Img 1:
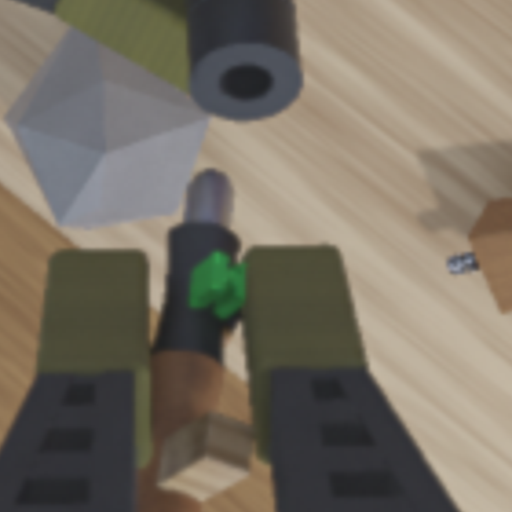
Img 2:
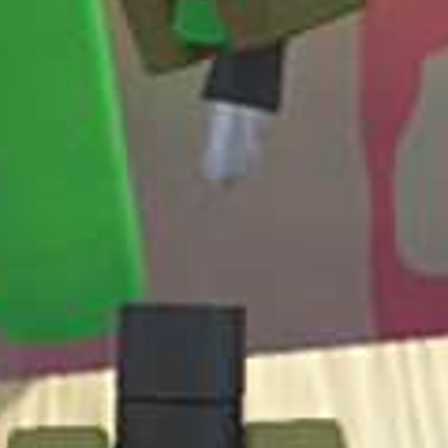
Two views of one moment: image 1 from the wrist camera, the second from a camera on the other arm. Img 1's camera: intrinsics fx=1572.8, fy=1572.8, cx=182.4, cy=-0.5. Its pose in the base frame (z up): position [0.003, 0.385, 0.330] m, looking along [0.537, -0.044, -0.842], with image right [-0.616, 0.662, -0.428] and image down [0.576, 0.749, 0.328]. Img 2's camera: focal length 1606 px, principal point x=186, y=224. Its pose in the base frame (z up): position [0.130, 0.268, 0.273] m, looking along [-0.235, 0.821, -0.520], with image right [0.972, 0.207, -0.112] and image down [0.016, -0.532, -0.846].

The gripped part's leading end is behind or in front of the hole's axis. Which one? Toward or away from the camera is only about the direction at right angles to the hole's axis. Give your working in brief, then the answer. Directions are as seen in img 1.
Img 1: tip at x=213, y=177, hole at x=246, y=83
Img 2: tip at x=224, y=185, hole at x=182, y=303
Let g be the gap along the axis, d the offset away from img 1's camera, and s the offset to the right in img 1
s ≈ -4.0 mm
In img 1 it looks 9.4 mm out along the axis: 0.73 g + 0.68 d + 0.01 s = 9.4
In img 2 it looks 11.0 mm out along the axis: 1.0 g + 0.01 d + 0.01 s = 11.0
Solving: g = 11.0 mm, d = 2.1 mm
=> Behind
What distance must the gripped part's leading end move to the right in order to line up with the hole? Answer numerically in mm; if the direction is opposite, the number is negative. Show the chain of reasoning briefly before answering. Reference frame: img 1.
Tip at x=213, y=177, hole at x=246, y=83
Gap along the axis ≈ 11.1 mm
Pushed straight in, it lands at x=209, y=98
Its miss has a component of 37.5 px to the left
Scale that way ≈ 9.3 px/mm
Offset = 37.5 / 9.3 = 4.0 mm
=> 4.0
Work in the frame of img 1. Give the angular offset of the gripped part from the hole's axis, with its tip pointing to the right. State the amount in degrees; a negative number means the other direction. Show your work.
Tip at x=213, y=177
30 mm back along its center line: x=173, y=453
If it were straight, that would be at x=226, y=438
The difference has a component of 54.3 px to the left
At about 11.09 px/mm, that's 54.3 / 11.09 = 4.9 mm
Its rear end leans asin(4.9 / 30) = 9° that way, so its tip points to the right
=> 9
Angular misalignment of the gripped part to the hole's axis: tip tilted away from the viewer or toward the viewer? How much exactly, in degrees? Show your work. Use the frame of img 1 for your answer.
If it were straight, the gripped part would be seen about 51° from end-on
It's seen about 57° from end-on
Its rear end leans 57 - 51 = 6° away from the viewer, so its tip points toward the viewer
=> Toward, 6°
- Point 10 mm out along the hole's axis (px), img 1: x=251, y=155
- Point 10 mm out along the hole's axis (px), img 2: x=184, y=197
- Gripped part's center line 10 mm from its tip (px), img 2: x=245, y=79
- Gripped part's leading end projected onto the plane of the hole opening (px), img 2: x=221, y=305
